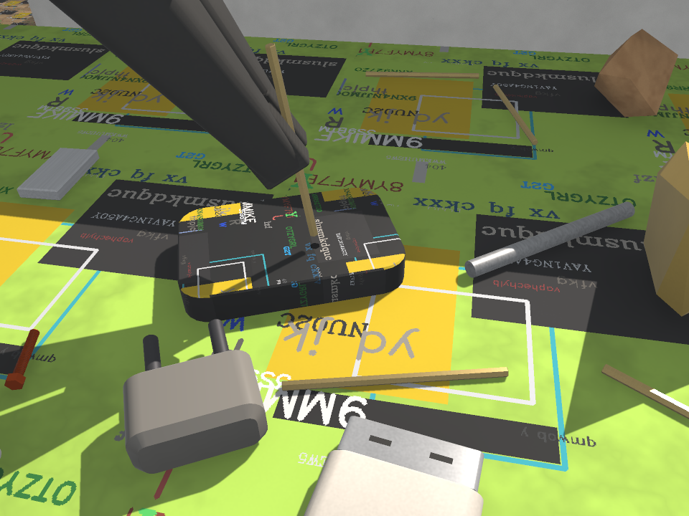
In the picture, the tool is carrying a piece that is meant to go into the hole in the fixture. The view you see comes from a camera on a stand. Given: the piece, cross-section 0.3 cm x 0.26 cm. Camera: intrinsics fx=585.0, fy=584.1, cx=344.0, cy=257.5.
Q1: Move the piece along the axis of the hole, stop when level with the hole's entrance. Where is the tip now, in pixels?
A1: (314, 246)

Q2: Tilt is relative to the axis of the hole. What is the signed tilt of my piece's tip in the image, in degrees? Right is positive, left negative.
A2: 7.4°

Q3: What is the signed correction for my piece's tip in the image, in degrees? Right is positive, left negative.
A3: -7.4°

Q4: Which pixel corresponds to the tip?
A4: (314, 234)

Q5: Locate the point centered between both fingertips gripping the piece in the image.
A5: (287, 160)

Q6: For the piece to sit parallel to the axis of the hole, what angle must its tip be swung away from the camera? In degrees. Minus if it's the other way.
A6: -1.1

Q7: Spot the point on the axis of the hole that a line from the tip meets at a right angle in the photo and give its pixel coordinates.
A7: (314, 234)

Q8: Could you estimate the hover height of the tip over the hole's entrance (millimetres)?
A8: 5 mm

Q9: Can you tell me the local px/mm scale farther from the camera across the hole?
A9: 1.8

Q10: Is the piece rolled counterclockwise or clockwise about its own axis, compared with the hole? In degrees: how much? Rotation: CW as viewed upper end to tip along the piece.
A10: Unclear from this view: somewhere between 34.0° clockwise and 9.0° counterclockwise. A closer look or another angle would help.

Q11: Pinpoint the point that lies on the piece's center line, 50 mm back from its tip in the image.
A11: (281, 96)
